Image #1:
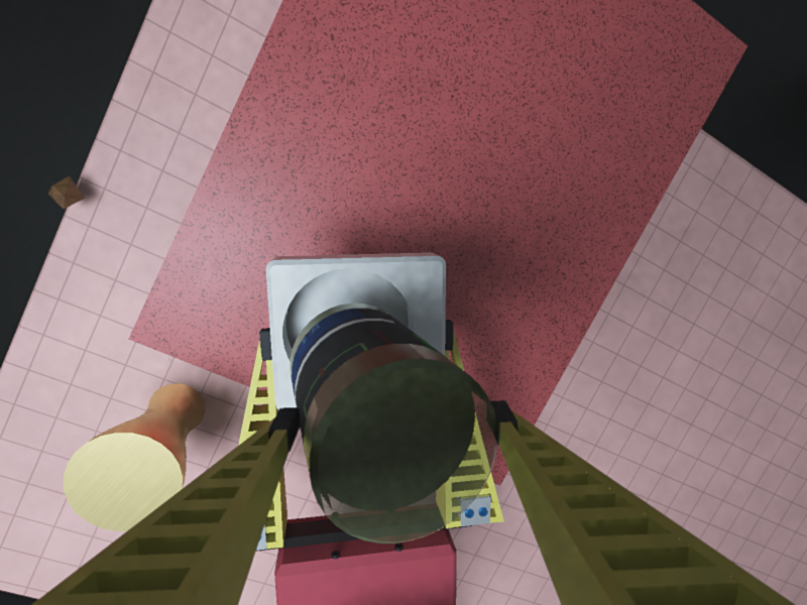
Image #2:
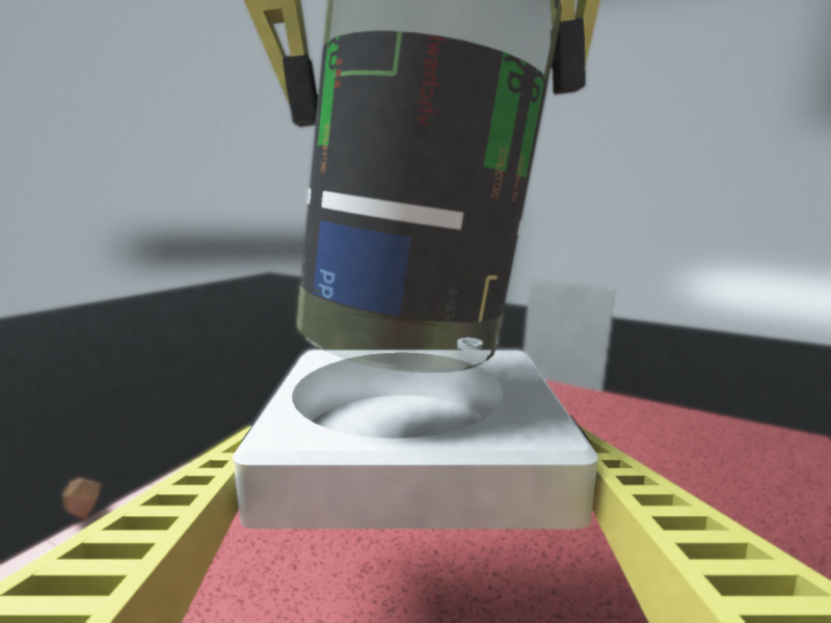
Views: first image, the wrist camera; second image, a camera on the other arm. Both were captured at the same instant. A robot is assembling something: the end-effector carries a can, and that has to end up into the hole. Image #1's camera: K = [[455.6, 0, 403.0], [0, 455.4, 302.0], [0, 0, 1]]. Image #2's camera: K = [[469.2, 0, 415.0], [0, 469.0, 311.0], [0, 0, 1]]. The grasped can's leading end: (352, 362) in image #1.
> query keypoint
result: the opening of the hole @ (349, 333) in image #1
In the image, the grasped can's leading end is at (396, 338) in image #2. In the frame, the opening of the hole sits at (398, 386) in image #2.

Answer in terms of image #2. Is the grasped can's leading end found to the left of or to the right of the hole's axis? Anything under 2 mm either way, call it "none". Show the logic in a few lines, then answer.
Leading end at (396, 338), hole at (398, 386)
Gap along the axis ≈ 18.5 mm
Pushed straight in, it lands at (397, 397)
Its miss has a component of 0.8 px to the left
Scale that way ≈ 3.28 px/mm
Offset = 0.8 / 3.28 = 0.2 mm
Answer: none

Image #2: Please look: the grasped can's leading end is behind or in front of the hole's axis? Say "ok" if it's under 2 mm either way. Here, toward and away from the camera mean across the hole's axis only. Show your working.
Image #2: leading end at (396, 338), hole at (398, 386)
Image #1: leading end at (352, 362), hole at (349, 333)
Let g be the gap along the axis, d the offset away from image #2's camera, and s the offset to the right in image #2
s ≈ -0.2 mm
In image #2 it looks 13.6 mm out along the axis: 0.92 g + 0.39 d = 13.6
In image #1 it looks 13.3 mm out along the axis: 0.27 g - 0.96 d + 0.06 s = 13.3
Solving: g = 18.5 mm, d = -8.7 mm
Answer: In front

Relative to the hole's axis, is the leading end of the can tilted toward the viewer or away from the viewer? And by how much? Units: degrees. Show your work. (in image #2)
If it were straight, the can would be seen about 73° from end-on
It's seen about 73° from end-on
Its back end leans 73 - 73 = 0°
Answer: 0 degrees

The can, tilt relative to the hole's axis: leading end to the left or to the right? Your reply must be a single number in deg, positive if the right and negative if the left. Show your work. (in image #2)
Leading end at (396, 338)
50 mm back along its center line: (423, 157)
If it were straight, that would be at (394, 155)
The difference has a component of 28.1 px to the right
At about 3.82 px/mm, that's 28.1 / 3.82 = 7.4 mm
Its back end leans asin(7.4 / 50) = 9° that way, so its leading end points to the left
Answer: -9
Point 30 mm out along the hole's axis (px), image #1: (352, 351)
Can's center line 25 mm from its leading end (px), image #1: (363, 380)
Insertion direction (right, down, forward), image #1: [-0.15, -0.20, 0.97]
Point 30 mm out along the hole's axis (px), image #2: (397, 292)
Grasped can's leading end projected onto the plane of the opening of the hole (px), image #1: (350, 350)

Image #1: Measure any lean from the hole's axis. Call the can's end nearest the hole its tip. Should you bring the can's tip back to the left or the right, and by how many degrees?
The right, 8°

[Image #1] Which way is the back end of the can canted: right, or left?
It's canted right.
